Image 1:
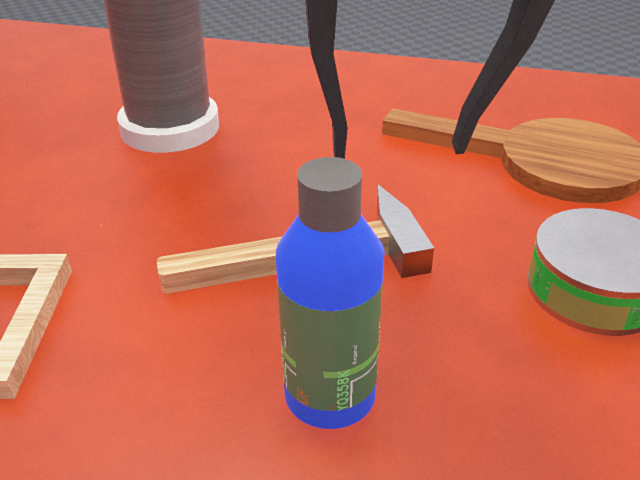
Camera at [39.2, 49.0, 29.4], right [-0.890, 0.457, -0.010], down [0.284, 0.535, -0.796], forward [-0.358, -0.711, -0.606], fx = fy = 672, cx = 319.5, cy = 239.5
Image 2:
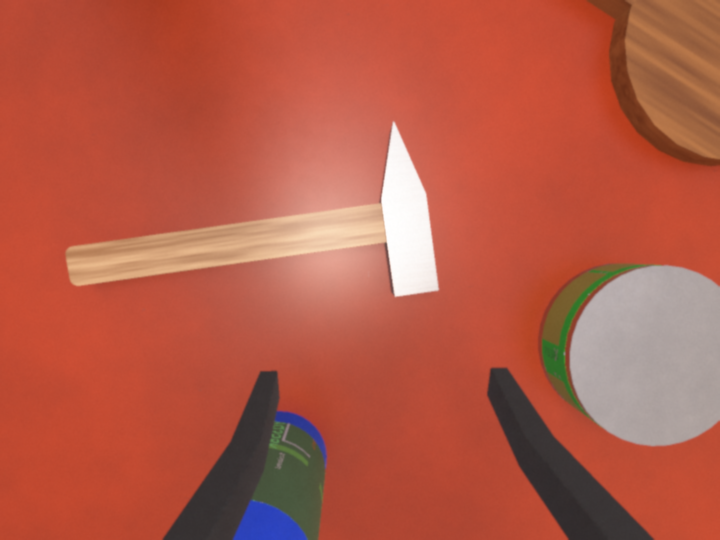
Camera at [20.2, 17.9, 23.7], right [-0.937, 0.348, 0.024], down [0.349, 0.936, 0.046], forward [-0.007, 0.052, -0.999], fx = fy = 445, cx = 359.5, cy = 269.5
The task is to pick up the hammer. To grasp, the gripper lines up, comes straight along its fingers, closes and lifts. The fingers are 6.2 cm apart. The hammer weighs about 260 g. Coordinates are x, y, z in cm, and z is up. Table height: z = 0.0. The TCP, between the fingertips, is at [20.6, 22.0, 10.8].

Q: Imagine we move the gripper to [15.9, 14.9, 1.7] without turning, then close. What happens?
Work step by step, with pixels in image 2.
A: Open fingertips: [347, 161] and [473, 161]
Their height above the table: 1.7 cm
Way in: clear.
The fingers overlap it by 0.6 cm from their tips.
Width at the pads: 1.4 cm
Once gripped, the pads press on it about 15° from head-on.
Weight: about 260 g
Center of mass: [385, 228]
The pads can hold that.
Answer: It's held firmly, and lifts cleanly.
